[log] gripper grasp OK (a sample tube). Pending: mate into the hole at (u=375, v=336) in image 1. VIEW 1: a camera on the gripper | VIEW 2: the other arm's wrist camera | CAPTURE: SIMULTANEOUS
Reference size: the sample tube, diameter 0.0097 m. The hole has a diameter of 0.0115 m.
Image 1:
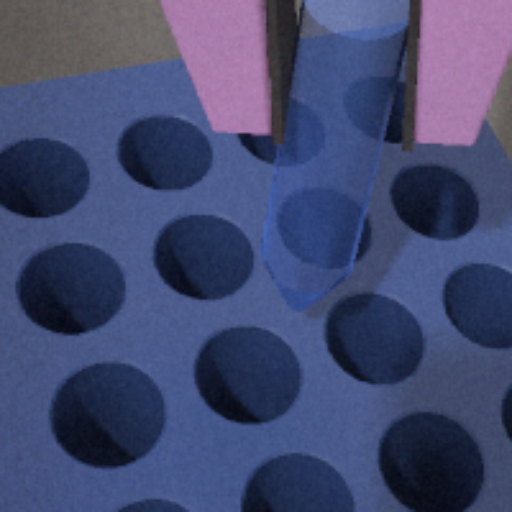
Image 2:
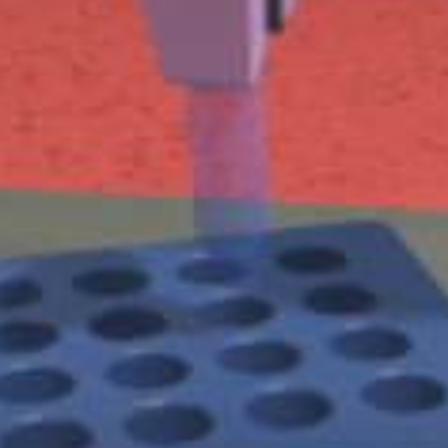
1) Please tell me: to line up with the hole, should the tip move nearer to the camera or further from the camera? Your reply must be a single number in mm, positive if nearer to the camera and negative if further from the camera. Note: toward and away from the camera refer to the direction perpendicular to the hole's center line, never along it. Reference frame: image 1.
-5.5
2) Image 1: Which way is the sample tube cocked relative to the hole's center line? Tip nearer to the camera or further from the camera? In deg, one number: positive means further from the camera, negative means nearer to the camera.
-1
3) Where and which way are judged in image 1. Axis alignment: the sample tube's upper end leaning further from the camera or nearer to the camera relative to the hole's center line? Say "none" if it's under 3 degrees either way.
none
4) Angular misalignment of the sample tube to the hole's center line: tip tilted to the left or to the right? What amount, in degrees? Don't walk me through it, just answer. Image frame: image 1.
Right, 5 degrees
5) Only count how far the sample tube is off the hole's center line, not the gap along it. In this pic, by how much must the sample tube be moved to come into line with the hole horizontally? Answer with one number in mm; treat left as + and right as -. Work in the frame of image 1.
-9.3 mm
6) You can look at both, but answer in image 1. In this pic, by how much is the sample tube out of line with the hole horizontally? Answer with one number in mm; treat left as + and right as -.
+9.3 mm
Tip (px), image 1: (298, 302)
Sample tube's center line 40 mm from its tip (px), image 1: (352, 35)
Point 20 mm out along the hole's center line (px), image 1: (419, 235)
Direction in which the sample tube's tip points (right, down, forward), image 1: [-0.16, 0.76, 0.63]
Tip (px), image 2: (236, 284)
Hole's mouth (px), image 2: (235, 309)
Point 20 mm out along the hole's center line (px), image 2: (232, 178)
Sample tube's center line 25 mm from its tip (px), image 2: (222, 114)
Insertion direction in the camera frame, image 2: [0.00, 0.93, 0.36]
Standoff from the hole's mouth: 8.7 mm
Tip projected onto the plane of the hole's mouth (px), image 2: (238, 342)
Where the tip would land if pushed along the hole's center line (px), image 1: (283, 344)
